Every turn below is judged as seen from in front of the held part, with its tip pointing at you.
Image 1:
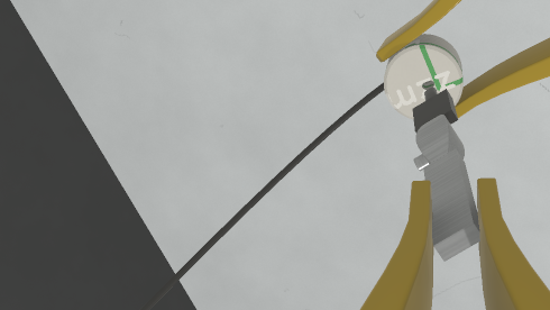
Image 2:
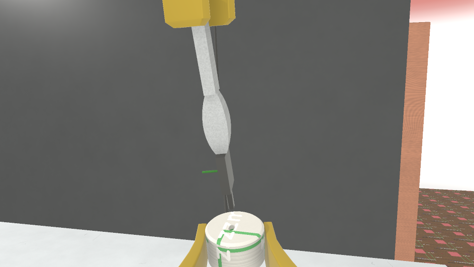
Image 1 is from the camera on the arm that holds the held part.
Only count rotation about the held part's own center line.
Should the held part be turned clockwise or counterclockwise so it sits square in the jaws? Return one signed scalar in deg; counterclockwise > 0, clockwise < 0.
28.5
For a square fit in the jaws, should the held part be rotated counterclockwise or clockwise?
Counterclockwise
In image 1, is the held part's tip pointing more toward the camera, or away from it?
Away
